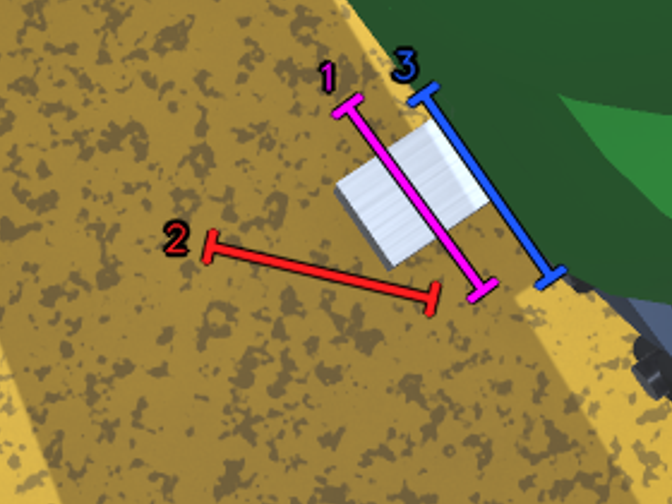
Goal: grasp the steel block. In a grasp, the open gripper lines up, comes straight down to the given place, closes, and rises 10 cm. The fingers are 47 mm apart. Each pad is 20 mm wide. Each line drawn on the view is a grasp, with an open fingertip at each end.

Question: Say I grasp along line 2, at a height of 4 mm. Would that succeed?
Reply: No
